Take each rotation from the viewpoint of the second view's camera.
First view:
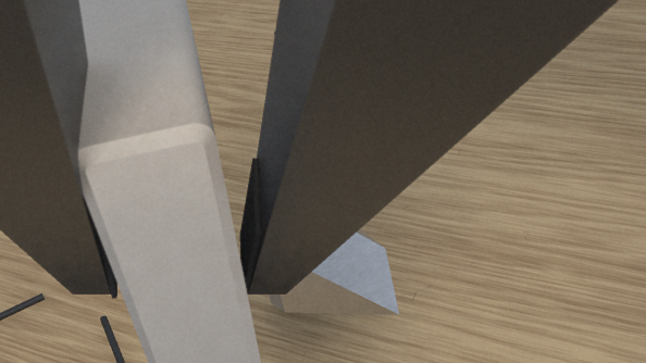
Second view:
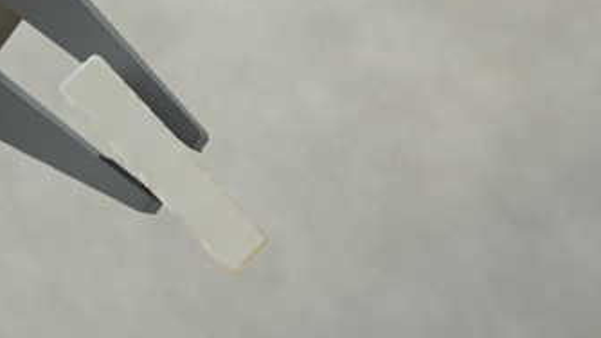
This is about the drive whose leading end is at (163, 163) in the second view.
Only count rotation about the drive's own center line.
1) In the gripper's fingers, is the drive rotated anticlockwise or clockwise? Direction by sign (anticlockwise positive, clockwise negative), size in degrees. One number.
-11
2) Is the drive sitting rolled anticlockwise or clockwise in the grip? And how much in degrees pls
clockwise, 11 deg
